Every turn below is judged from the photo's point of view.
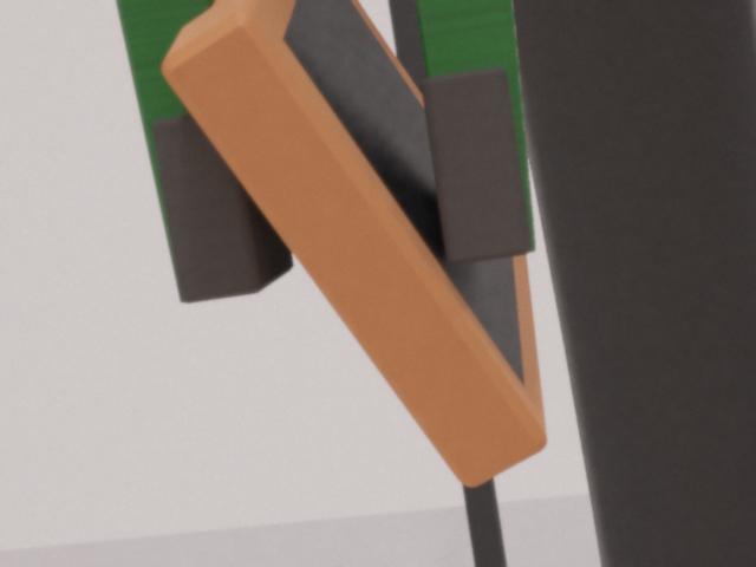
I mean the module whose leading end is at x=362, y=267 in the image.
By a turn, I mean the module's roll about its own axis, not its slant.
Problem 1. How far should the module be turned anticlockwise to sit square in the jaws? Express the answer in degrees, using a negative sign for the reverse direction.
-23.6
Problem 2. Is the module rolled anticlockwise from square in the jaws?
Yes
